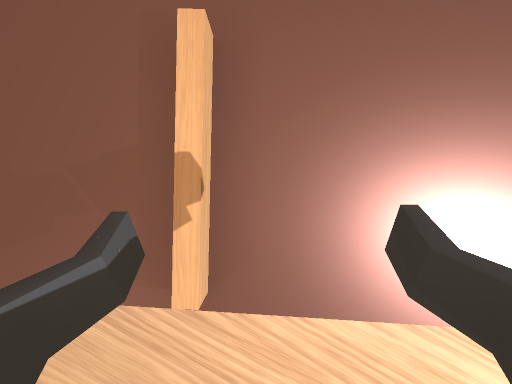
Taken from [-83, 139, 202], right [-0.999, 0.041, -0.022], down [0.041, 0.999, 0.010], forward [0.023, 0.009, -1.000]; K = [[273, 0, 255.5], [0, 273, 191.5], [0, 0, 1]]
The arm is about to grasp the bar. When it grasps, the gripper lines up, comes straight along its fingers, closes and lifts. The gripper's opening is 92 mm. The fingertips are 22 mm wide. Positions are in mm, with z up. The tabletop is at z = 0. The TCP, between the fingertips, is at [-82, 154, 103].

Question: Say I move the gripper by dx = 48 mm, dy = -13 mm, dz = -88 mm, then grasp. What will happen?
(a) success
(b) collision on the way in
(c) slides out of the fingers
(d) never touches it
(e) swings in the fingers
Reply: a

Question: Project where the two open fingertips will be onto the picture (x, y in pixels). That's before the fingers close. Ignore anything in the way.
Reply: [126, 196] and [259, 193]

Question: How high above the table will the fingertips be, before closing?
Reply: 16 mm

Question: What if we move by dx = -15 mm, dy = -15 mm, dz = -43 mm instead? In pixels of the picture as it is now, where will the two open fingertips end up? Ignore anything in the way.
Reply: [202, 191] and [381, 186]

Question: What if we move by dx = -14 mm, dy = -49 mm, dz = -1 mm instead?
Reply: [170, 99] and [425, 90]
